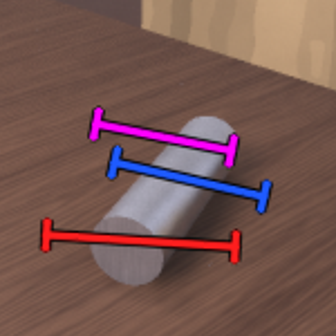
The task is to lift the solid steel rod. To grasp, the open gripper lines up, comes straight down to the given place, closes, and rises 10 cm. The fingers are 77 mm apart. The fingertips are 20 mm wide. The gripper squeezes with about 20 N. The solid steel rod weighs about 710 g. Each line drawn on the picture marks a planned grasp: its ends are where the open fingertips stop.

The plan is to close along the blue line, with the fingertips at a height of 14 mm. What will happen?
It's held firmly, and lifts cleanly.
